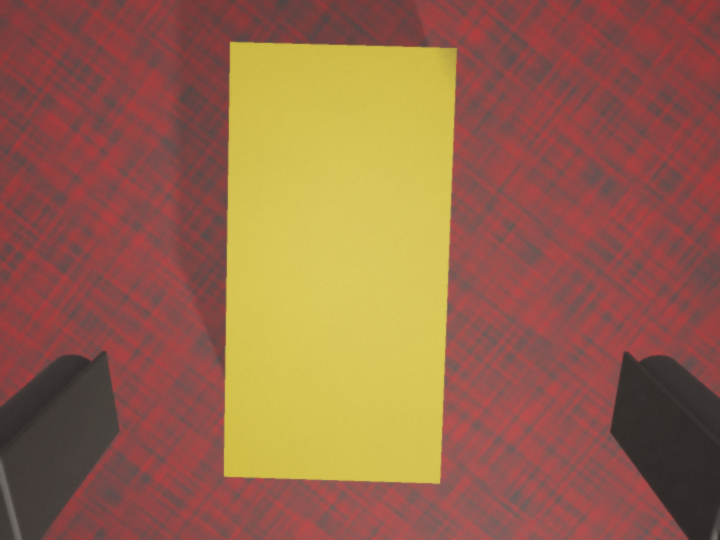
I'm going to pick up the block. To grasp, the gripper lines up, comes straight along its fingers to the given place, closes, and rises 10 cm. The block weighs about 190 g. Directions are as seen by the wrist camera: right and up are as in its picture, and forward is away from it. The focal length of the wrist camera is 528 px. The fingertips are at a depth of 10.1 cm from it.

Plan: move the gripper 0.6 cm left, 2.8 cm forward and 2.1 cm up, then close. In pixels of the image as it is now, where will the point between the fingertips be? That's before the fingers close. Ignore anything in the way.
(339, 279)

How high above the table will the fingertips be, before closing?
4.1 cm

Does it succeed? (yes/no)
no

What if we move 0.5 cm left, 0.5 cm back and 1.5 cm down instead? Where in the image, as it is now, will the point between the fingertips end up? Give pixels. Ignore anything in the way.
(338, 477)

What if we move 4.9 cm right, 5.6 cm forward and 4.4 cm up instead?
(526, 199)

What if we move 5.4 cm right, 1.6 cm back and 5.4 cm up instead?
(700, 81)

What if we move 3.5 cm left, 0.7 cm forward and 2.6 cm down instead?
(190, 513)

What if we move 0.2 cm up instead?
(364, 383)

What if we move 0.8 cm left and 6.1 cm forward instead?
(336, 346)
